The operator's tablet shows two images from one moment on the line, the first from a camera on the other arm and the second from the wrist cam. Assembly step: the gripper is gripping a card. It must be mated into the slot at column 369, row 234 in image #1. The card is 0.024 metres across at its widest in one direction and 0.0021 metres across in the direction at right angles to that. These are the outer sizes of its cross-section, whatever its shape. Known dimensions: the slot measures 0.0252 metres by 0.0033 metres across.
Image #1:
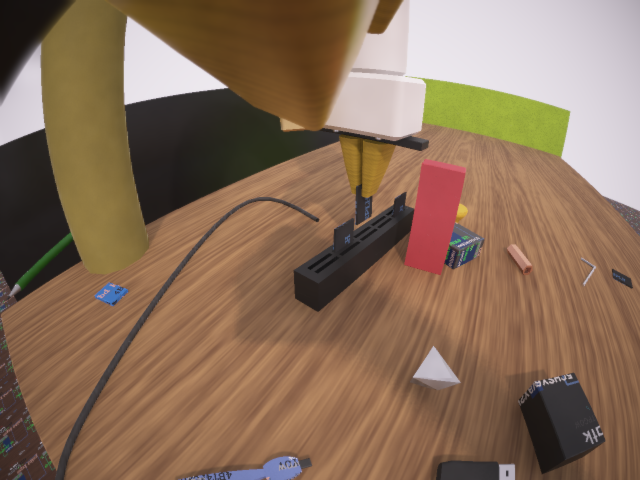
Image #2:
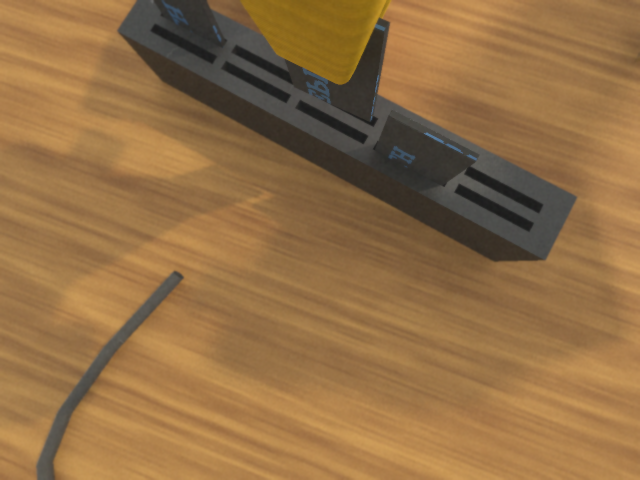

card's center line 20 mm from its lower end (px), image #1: (364, 197)

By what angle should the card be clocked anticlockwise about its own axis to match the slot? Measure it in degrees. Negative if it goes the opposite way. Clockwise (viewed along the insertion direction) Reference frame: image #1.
-1.9

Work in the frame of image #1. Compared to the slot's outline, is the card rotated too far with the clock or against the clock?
against
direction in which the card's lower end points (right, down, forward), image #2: [0.10, 0.04, 0.99]

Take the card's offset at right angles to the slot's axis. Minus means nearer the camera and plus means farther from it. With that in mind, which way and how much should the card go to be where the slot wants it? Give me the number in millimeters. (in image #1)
-2.8 mm

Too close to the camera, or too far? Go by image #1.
Too far.
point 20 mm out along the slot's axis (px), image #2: (345, 58)
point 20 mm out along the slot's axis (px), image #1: (371, 213)

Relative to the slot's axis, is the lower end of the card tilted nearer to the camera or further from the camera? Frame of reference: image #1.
nearer

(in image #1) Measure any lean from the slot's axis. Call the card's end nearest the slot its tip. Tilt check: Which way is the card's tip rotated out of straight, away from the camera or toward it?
The tip is rotated 4.2° toward the camera.
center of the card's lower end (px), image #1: (363, 220)
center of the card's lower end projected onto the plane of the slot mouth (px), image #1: (362, 232)
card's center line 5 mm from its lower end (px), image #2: (332, 91)
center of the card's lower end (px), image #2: (333, 101)
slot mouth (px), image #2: (341, 104)
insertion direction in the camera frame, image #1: [-0.02, 0.86, 0.51]

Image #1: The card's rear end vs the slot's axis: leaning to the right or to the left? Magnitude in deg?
left, 3.3 degrees

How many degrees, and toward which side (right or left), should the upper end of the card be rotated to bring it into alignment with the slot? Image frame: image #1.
3.3° to the right
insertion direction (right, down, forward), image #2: [0.03, 0.09, 1.00]
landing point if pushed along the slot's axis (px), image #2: (332, 121)
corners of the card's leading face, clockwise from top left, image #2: (297, 80), (373, 115), (370, 122), (294, 87)

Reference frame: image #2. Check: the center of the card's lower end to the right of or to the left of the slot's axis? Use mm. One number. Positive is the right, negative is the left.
-2.5

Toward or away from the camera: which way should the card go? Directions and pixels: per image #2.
Away from the camera

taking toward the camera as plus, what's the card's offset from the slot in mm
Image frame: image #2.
+5.9 mm

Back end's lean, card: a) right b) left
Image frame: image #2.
b

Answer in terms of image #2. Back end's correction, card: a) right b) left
a
